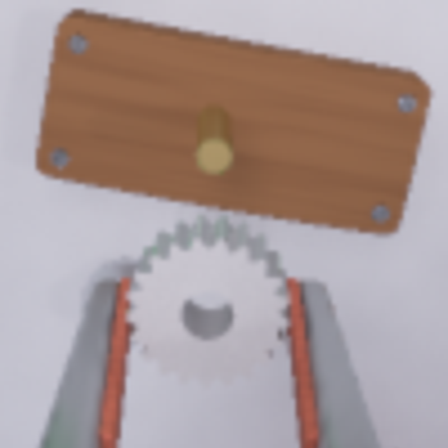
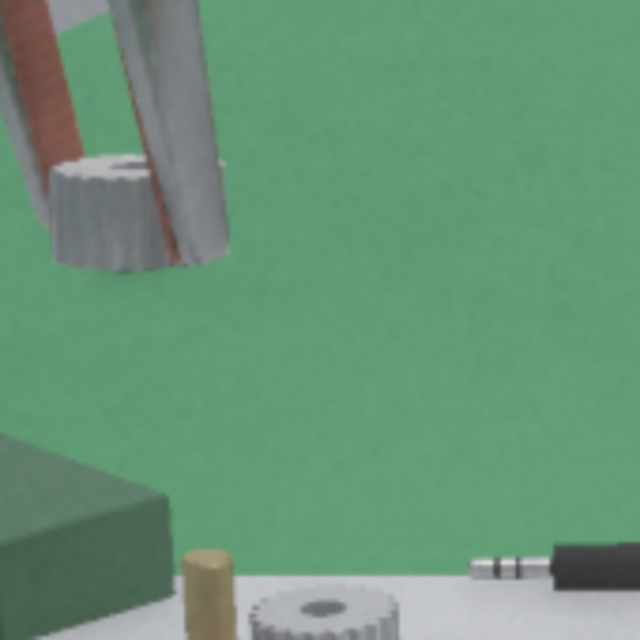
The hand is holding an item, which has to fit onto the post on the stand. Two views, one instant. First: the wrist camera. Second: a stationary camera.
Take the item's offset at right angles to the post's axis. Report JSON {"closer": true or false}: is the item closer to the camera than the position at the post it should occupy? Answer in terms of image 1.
{"closer": false}
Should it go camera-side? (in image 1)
Yes.
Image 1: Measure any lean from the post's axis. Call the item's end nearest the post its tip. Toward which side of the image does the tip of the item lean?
Right
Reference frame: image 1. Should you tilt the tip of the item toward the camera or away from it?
toward
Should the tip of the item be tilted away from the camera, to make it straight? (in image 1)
No
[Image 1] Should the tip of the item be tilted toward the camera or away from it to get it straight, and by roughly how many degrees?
Toward the camera, 4°
